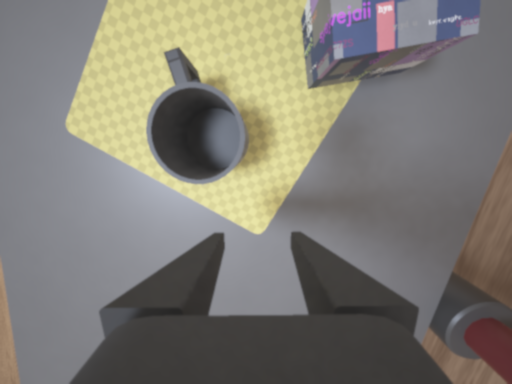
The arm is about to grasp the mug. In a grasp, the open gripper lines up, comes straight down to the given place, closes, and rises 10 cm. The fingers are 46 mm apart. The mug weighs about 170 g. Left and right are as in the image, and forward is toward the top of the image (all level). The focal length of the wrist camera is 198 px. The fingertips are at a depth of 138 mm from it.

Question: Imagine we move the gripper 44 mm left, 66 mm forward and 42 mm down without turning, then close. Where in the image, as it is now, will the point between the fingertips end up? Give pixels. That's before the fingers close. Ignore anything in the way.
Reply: (204, 142)

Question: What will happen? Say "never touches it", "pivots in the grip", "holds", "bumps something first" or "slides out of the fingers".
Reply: bumps something first

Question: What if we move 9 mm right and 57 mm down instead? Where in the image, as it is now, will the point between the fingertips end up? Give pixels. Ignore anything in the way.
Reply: (266, 213)

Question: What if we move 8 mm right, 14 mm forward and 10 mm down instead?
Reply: (268, 216)

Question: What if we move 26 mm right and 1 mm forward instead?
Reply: (294, 238)

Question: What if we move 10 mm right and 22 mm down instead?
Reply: (270, 227)

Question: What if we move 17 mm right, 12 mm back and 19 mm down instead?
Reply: (279, 242)

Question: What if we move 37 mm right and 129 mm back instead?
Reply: (301, 380)

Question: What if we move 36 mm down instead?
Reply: (257, 221)
